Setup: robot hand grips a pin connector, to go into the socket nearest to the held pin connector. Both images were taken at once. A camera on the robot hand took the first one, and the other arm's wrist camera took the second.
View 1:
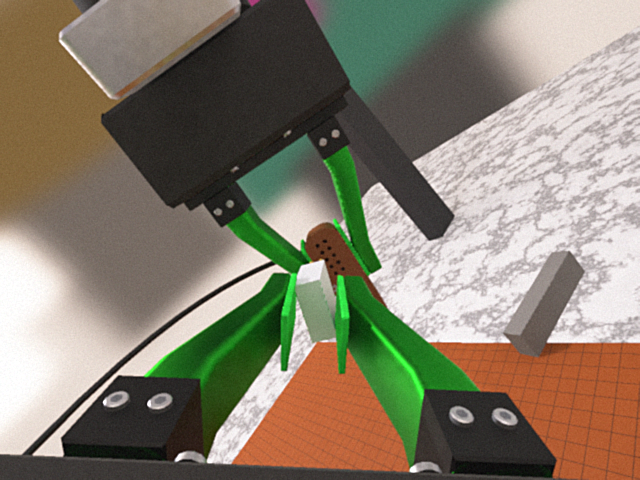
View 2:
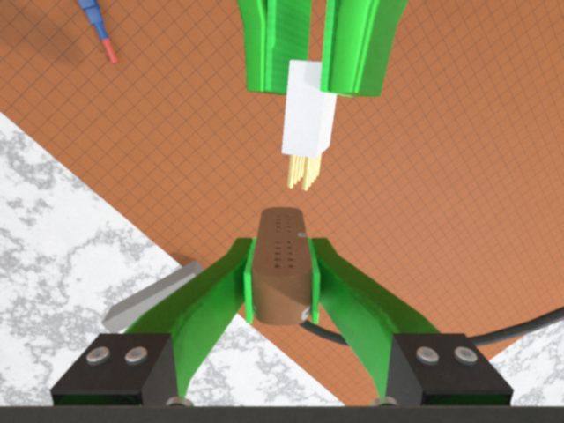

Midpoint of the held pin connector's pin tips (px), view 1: (322, 280)
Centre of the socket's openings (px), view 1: (330, 257)
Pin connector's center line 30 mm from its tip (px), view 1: (317, 304)
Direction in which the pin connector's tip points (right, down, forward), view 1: [0.07, -0.22, 0.97]
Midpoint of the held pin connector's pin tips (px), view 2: (304, 180)
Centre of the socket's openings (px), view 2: (284, 252)
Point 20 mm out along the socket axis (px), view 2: (284, 205)
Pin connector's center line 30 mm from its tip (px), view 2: (314, 92)
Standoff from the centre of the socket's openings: 29.4 mm
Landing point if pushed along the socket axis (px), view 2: (302, 252)
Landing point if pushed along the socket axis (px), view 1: (320, 264)
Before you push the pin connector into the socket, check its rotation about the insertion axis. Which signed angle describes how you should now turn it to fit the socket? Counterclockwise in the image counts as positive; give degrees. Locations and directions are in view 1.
+16°
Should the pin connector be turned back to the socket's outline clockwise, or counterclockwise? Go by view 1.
counterclockwise
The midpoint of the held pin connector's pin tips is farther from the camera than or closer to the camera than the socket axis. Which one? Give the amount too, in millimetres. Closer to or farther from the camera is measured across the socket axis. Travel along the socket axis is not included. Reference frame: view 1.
Farther, 3.0 mm
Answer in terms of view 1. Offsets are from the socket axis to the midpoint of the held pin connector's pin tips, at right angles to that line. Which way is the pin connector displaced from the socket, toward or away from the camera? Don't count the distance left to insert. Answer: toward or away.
away
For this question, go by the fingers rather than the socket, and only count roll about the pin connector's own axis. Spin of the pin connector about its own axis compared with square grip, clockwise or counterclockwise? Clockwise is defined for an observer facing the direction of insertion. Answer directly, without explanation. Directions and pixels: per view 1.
Counterclockwise
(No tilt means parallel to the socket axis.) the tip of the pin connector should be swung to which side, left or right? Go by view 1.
left
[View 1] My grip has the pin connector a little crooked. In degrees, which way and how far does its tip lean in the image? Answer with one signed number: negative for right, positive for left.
-6°
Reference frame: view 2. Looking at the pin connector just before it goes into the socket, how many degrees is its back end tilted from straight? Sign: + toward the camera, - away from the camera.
+2°
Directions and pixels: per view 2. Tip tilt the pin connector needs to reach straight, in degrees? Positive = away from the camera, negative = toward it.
-2°
